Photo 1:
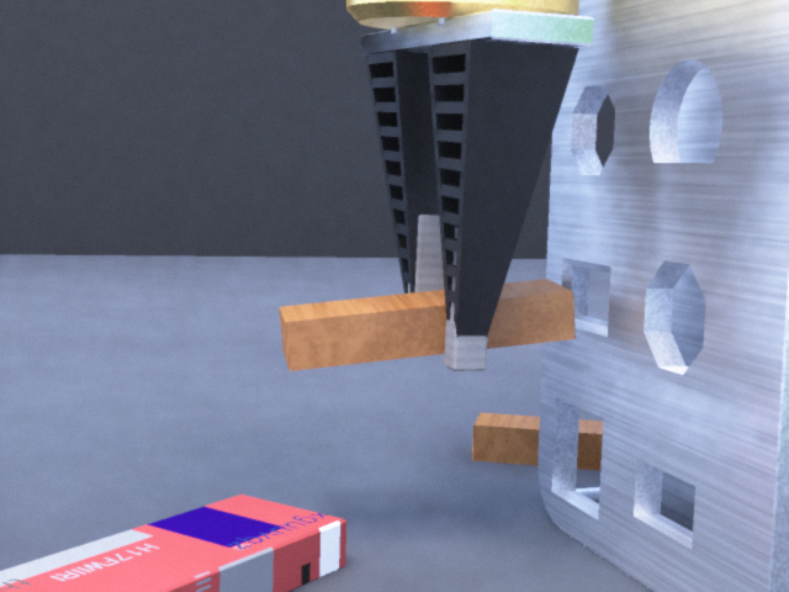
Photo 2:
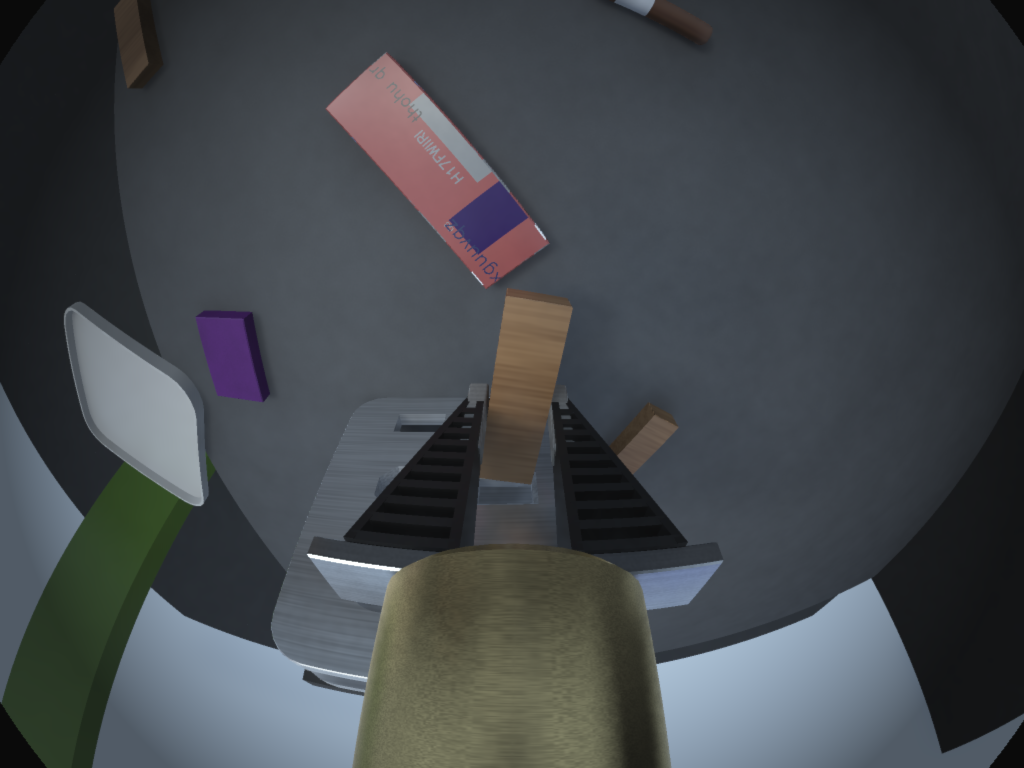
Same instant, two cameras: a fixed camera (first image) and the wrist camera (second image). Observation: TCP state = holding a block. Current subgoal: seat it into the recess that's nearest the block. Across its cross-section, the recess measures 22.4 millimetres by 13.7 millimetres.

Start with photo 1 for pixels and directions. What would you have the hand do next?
Swing the block's back end 6° toward the top of the picture and 10° to the near side, pivoting on its tip. Roll it 3° counterclockwise, as seen from its back end. Move the block 3 mm toward the top of the picture. Then guide it straight in.
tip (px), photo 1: [561, 307]
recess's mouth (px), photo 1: [584, 295]
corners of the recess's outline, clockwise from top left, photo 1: [565, 265], [606, 273], [603, 327], [563, 316]
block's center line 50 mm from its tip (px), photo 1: [371, 328]
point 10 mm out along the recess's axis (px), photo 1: [549, 295]
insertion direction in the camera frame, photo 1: [0.95, 0.00, 0.31]
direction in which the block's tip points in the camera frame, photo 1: [0.98, -0.10, 0.15]
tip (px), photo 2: [505, 472]
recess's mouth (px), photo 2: [505, 487]
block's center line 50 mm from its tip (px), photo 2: [526, 359]
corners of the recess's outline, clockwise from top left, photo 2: [478, 475], [531, 475], [533, 500], [477, 500]
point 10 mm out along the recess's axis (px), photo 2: [505, 471]
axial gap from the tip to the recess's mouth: 6 mm
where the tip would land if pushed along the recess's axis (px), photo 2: [505, 482]
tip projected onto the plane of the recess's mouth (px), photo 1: [583, 307]

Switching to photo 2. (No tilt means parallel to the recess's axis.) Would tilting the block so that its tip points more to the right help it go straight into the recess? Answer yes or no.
yes

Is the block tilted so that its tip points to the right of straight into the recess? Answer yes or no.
no
